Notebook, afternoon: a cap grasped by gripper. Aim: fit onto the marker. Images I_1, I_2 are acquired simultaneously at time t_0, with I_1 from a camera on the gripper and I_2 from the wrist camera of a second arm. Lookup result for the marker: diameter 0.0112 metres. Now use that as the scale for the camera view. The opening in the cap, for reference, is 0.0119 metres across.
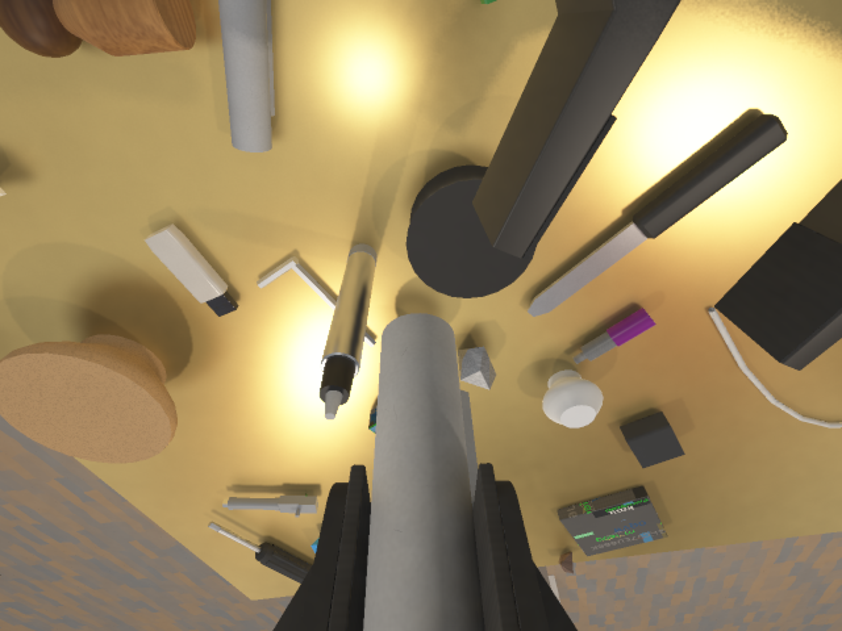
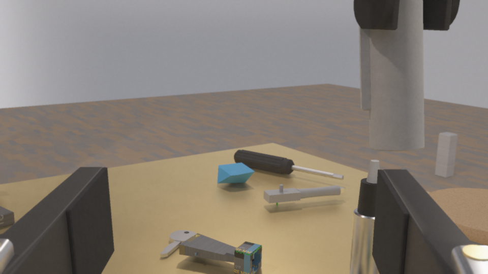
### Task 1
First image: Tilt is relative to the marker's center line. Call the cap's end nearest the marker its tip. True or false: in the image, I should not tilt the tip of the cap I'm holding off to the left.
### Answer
True

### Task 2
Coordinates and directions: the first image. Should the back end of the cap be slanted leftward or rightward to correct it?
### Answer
It should be slanted leftward.

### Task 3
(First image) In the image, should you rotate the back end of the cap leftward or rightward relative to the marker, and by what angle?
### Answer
Leftward, 2°

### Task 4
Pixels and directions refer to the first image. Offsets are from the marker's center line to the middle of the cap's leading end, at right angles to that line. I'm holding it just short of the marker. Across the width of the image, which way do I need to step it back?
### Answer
To the left.

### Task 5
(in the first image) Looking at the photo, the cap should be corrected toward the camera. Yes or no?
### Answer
No

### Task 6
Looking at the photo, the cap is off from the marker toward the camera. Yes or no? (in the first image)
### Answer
Yes

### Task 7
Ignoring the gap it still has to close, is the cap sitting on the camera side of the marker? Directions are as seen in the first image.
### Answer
Yes

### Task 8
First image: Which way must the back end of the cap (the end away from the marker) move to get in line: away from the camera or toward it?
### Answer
Toward it
